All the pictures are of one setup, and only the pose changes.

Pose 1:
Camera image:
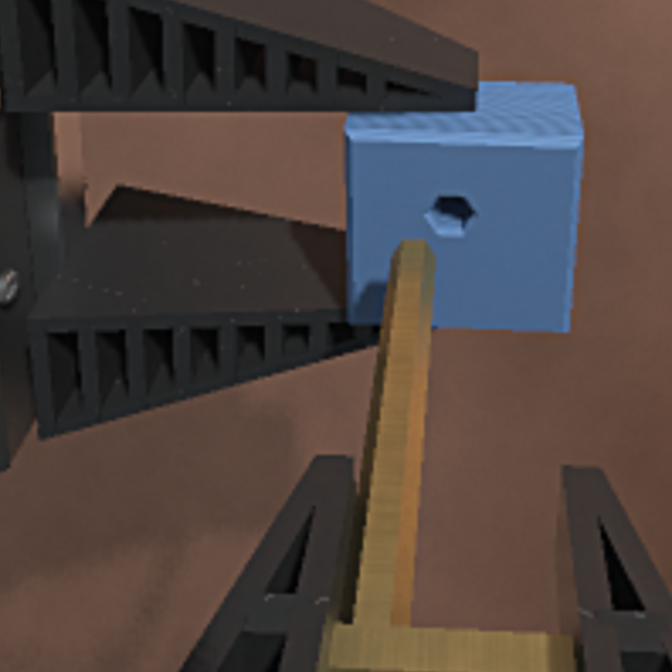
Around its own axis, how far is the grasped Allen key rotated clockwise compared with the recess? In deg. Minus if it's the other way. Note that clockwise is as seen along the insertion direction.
0
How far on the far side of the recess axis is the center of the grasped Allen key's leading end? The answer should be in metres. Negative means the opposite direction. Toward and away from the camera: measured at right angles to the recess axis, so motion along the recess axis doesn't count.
0.0004
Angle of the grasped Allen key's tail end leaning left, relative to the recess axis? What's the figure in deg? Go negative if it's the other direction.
0
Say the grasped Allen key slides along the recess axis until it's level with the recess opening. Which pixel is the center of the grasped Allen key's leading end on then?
(418, 215)

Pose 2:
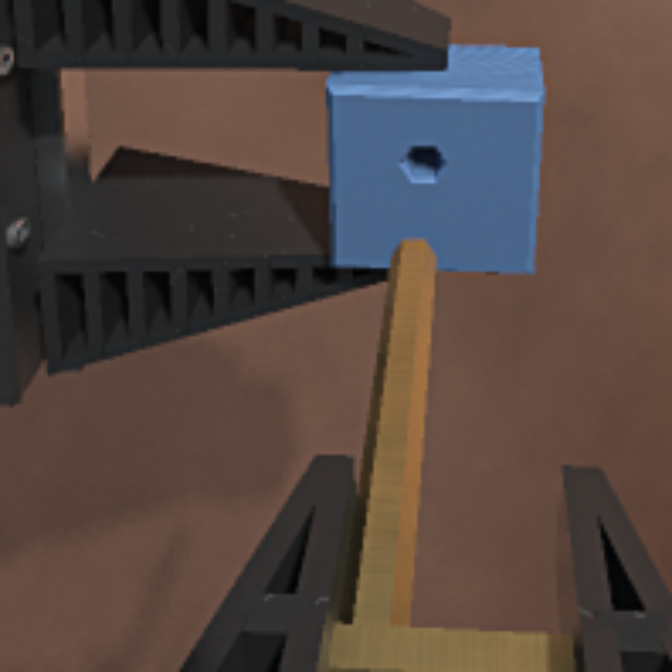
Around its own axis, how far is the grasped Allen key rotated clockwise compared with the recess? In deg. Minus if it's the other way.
0
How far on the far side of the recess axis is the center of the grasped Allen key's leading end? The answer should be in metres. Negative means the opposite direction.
0.0000
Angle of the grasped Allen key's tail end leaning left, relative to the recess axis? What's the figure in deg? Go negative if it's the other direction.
0
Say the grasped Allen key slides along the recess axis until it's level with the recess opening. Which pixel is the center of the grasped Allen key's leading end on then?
(423, 164)

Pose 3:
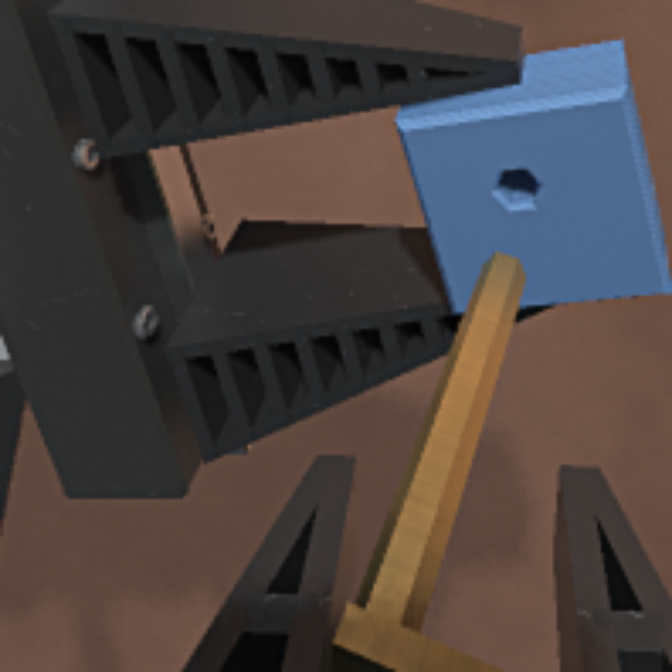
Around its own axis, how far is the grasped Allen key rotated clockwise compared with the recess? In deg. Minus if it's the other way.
21
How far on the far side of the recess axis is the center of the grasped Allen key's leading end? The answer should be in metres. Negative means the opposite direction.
0.0051
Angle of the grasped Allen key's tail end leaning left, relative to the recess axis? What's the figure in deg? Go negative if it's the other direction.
8
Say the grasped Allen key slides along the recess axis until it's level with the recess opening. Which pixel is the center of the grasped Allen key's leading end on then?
(511, 217)

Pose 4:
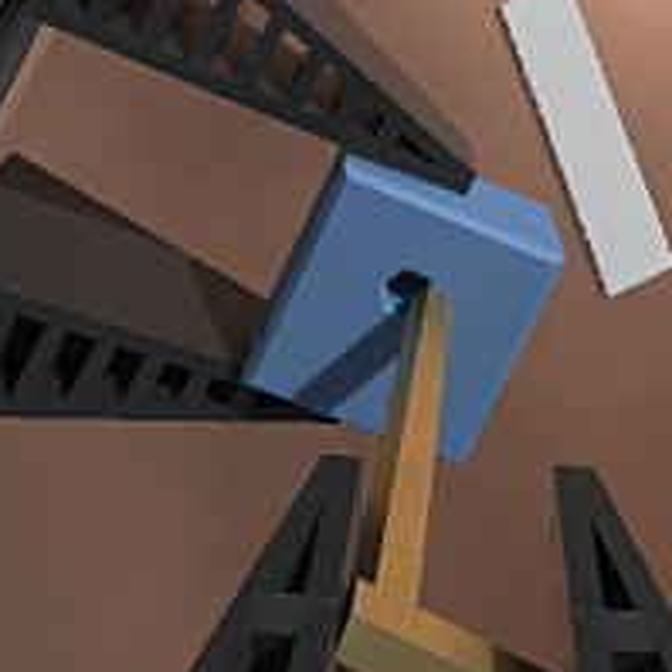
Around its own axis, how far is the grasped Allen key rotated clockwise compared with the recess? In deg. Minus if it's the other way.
-1
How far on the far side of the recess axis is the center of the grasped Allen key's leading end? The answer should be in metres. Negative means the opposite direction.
0.0016
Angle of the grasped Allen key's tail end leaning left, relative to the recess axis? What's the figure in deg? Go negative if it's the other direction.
7
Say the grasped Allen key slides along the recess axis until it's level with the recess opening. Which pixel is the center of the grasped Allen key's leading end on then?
(431, 303)

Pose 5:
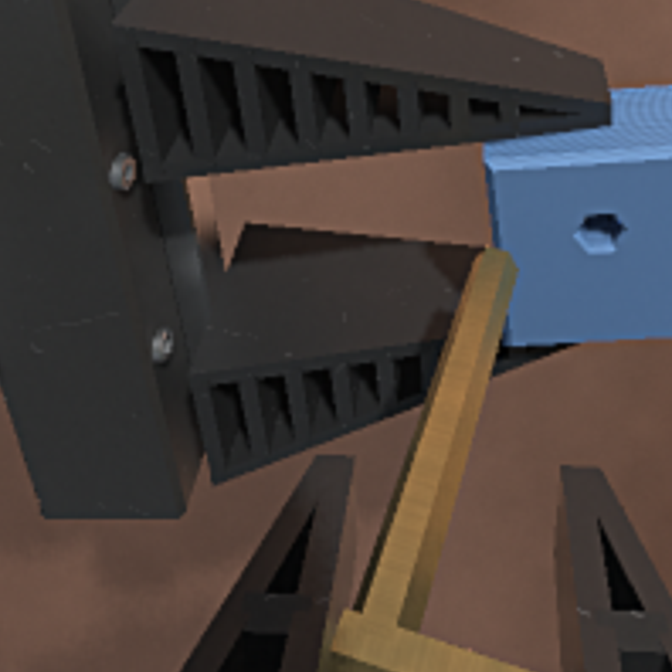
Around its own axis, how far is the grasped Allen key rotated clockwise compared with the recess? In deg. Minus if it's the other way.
7
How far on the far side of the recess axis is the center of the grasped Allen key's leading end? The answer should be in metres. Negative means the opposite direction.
-0.0025
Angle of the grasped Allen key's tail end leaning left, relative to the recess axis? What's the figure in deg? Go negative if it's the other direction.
13
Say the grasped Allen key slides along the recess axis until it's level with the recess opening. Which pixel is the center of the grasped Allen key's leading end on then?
(496, 228)

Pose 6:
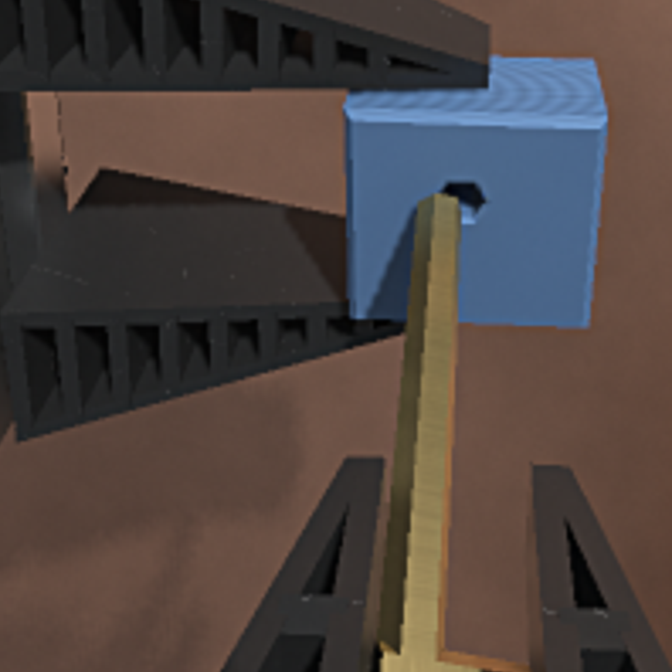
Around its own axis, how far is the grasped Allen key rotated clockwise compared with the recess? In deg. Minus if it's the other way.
18
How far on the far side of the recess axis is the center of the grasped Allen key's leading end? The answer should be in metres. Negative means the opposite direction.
-0.0001
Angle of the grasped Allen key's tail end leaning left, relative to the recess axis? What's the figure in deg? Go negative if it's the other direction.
0
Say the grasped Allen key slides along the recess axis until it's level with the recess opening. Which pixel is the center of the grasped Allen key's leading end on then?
(440, 201)

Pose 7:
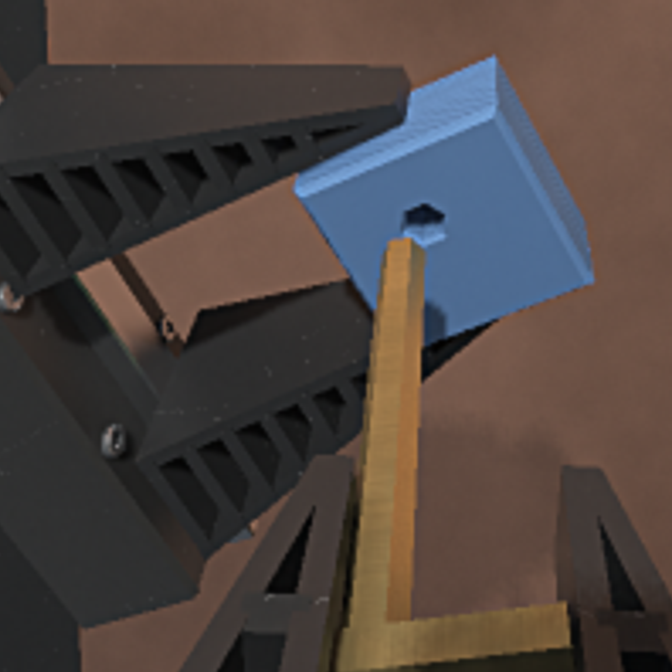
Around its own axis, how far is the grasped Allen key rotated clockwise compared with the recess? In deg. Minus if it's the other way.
17
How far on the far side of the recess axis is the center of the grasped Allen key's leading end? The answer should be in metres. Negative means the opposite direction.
-0.0041
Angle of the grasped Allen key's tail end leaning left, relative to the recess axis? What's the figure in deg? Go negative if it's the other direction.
-2
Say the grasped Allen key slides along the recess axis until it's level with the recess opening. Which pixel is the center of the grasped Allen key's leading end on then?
(410, 201)

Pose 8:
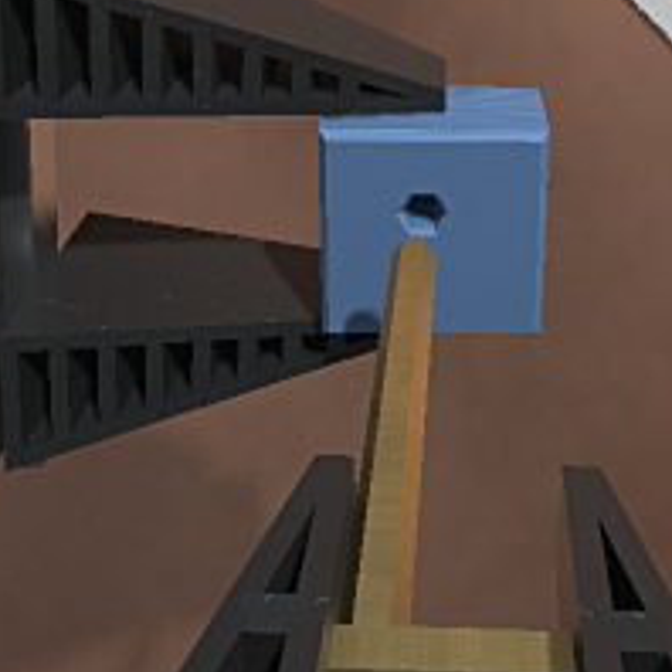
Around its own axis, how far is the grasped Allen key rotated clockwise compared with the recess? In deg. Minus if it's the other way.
-1
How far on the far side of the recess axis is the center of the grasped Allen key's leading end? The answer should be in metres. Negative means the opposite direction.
-0.0013
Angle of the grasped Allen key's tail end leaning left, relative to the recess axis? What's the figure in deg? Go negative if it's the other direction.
2
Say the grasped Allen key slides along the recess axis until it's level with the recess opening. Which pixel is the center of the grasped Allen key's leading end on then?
(416, 207)
